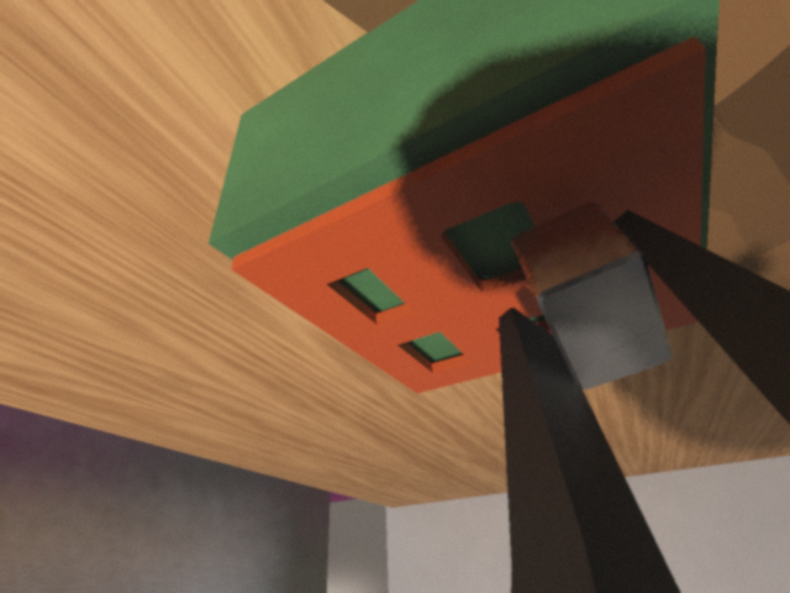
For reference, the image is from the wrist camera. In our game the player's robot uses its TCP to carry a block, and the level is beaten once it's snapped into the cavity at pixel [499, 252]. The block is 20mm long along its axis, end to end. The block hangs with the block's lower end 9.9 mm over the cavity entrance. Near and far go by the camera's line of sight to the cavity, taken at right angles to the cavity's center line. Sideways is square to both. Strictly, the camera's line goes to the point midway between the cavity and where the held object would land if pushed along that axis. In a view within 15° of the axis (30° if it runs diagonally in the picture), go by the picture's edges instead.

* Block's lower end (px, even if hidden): [570, 268]
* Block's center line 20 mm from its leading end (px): [608, 330]
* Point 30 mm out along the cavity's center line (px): [527, 372]
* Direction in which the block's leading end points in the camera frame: [0.00, -0.59, 0.81]
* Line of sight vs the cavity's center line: 52 deg
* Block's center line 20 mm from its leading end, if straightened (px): [600, 355]
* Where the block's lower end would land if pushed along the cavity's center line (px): [558, 232]
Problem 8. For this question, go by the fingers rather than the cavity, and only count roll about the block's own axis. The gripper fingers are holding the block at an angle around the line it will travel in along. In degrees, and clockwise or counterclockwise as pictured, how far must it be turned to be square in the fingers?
22 degrees, counterclockwise
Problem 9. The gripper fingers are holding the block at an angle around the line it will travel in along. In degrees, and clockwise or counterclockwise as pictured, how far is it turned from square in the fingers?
22 degrees, clockwise
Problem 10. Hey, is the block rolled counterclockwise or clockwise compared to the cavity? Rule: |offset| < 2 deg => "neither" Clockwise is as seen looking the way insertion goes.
neither
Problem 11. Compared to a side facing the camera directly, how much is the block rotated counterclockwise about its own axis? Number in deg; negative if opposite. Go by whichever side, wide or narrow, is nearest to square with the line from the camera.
-7
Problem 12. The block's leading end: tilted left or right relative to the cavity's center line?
Left
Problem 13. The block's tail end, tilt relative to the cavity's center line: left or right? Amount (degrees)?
Right, 6 deg
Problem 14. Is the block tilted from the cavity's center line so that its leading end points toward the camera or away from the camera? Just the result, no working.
Away
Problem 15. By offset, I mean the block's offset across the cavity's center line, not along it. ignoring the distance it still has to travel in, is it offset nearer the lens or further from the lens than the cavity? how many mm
nearer the lens, 0.9 mm
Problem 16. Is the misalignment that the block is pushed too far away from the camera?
No
